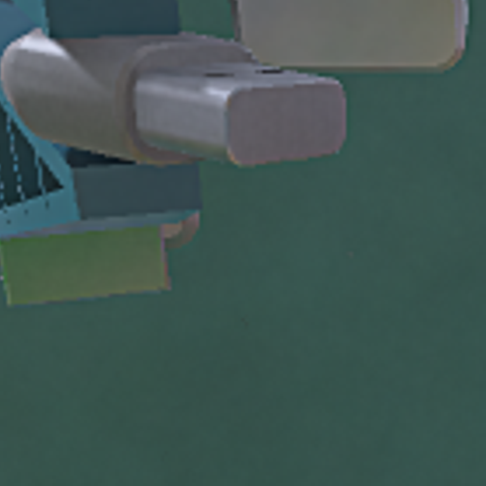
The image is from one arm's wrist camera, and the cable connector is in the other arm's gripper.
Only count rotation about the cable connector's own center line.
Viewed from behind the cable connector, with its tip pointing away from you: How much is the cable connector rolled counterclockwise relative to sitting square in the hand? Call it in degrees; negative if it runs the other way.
6
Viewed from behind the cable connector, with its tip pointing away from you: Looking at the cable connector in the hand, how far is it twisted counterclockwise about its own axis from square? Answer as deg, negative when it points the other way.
6
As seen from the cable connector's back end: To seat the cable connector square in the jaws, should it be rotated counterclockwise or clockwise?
Clockwise
